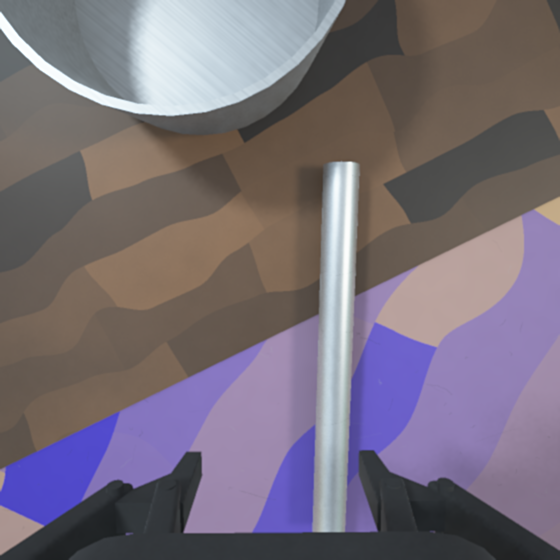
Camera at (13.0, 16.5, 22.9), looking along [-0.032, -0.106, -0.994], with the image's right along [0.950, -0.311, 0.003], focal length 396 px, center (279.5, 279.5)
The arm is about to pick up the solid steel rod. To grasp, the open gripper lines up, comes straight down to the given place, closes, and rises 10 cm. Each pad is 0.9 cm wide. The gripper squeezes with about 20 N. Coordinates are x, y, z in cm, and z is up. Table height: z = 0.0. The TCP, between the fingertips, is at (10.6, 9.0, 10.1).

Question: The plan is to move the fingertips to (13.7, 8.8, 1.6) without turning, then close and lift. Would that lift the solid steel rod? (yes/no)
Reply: no

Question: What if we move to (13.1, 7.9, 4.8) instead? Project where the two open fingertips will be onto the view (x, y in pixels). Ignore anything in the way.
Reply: (281, 406) and (393, 405)

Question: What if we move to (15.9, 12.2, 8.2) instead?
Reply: (315, 319) and (457, 319)

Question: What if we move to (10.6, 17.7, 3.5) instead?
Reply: (169, 227) and (280, 227)

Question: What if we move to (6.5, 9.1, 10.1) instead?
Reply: (90, 497) and (246, 496)

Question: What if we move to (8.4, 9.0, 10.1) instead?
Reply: (142, 482) and (298, 481)

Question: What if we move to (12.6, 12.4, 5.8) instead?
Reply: (237, 326) and (359, 325)

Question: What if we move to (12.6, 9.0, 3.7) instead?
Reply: (263, 379) and (371, 379)

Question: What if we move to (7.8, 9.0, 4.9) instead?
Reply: (167, 419) and (280, 418)
